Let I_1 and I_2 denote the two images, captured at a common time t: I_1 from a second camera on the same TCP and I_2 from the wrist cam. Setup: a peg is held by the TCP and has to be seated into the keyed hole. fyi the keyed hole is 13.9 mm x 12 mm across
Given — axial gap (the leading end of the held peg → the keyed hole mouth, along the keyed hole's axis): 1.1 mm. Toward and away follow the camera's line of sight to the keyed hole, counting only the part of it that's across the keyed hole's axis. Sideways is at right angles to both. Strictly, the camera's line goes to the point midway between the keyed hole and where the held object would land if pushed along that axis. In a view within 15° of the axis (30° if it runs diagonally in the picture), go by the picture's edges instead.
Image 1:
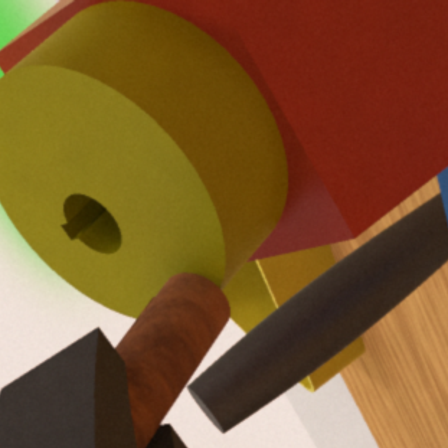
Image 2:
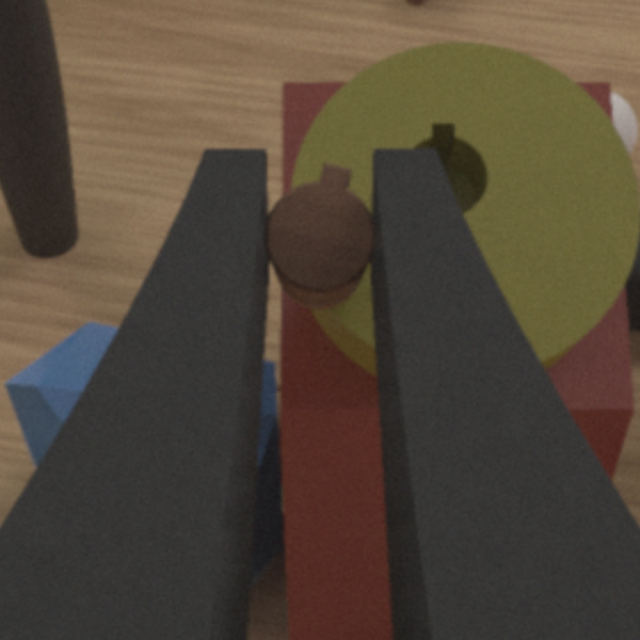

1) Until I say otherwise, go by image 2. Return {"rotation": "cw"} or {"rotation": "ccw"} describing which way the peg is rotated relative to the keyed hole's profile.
{"rotation": "cw"}
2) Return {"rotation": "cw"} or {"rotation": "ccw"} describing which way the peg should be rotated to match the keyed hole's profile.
{"rotation": "ccw"}
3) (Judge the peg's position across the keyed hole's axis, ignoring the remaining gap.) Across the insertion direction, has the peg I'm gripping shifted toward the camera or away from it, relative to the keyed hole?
It has shifted toward the camera.
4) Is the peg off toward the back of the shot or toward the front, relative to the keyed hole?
Toward the front
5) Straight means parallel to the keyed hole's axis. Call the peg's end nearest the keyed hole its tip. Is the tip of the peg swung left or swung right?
It's swung left.
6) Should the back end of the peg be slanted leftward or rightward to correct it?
It should be slanted leftward.
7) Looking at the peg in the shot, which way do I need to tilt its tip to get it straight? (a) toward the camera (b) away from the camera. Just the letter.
a
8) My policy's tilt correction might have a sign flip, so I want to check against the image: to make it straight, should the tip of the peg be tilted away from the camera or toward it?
The tip should be tilted toward the camera.
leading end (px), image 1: (197, 301)
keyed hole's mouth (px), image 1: (92, 224)
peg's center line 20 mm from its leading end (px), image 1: (141, 382)
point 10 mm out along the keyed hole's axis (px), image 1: (55, 261)
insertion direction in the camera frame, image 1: [0.59, -0.69, 0.42]
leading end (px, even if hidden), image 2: (319, 266)
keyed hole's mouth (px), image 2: (444, 175)
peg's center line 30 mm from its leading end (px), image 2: (319, 243)
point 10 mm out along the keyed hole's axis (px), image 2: (452, 151)
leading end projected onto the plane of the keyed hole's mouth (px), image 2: (319, 268)
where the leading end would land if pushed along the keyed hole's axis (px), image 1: (201, 297)
